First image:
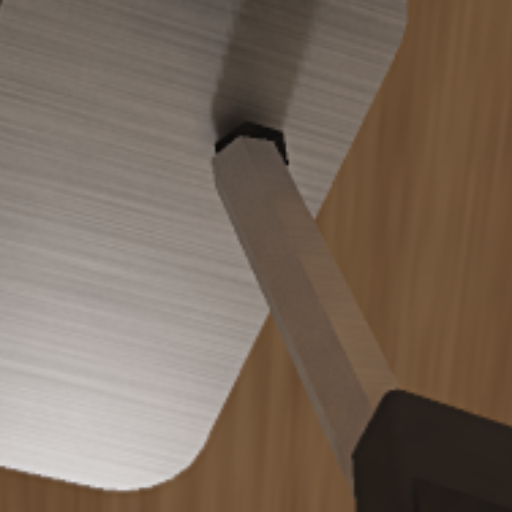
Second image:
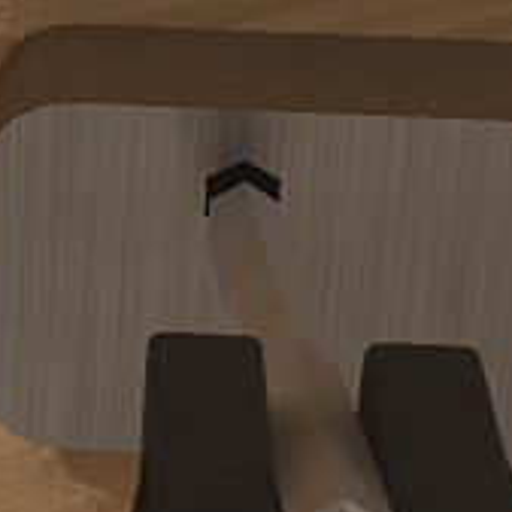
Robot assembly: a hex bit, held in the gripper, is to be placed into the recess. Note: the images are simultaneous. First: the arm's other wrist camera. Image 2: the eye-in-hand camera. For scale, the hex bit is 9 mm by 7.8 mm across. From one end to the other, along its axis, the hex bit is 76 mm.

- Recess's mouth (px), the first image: x=251, y=154
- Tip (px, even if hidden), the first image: x=243, y=162
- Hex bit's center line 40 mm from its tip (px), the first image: x=360, y=407
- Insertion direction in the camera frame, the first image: [-0.08, -0.46, 0.88]
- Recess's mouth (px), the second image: x=242, y=198
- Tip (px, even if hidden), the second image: x=242, y=219
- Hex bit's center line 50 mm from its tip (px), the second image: x=296, y=406
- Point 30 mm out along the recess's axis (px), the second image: x=263, y=353
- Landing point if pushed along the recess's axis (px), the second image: x=241, y=208
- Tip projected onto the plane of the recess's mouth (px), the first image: x=241, y=151

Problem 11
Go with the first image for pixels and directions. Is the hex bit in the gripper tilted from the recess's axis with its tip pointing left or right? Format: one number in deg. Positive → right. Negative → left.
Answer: -10

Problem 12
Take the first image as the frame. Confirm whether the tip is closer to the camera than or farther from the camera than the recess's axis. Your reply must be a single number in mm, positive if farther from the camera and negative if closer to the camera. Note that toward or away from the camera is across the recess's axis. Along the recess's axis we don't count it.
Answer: -0.7

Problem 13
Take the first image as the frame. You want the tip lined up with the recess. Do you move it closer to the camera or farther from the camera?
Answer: Farther

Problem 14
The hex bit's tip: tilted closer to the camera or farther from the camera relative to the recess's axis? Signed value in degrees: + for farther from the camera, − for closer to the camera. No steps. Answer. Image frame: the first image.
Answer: -7

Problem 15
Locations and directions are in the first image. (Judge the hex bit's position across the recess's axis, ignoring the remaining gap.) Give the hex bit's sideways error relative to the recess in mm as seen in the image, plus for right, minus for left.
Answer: -1.2 mm

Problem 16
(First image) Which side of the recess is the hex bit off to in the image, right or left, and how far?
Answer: Left, 1.2 mm
